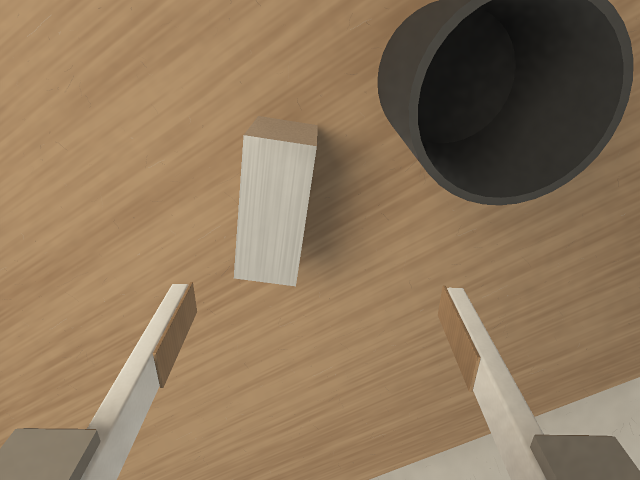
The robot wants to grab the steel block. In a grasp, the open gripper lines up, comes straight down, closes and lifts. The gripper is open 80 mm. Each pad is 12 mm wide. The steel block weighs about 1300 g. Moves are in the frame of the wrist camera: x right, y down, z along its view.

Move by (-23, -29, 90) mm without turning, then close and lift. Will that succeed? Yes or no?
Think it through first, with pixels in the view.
Open fingertips: (202, 221) and (349, 223)
Their height above the table: 59 mm
Way in: clear.
Between the pads: nothing. They close 5 mm short of it.
Answer: No
